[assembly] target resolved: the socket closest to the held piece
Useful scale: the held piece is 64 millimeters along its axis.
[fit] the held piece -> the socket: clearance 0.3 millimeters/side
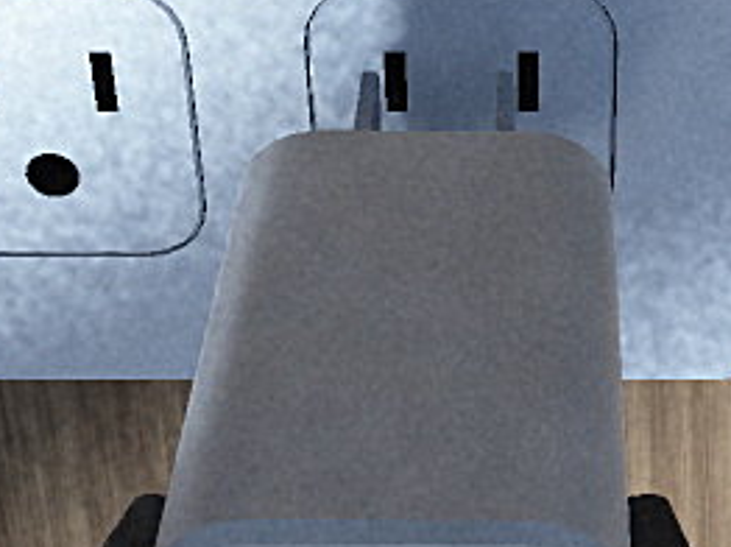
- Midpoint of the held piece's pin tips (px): (440, 140)
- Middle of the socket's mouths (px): (463, 126)
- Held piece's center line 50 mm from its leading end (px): (406, 536)
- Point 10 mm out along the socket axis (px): (459, 186)
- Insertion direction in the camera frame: [0.00, -0.51, 0.86]
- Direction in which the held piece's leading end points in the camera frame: [0.00, -0.53, 0.85]
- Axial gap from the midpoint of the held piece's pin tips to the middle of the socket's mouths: 2.5 mm
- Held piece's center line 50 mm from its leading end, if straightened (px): (409, 527)
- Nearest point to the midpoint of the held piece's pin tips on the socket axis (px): (462, 140)
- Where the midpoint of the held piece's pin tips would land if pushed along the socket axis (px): (442, 125)
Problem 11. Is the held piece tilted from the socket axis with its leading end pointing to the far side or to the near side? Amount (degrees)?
Near side, 1.1 degrees
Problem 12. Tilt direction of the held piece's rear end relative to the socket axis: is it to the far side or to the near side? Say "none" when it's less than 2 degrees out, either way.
none
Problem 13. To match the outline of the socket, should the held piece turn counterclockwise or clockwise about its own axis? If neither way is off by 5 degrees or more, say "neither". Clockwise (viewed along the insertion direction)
neither
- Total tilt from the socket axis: 1.1 degrees
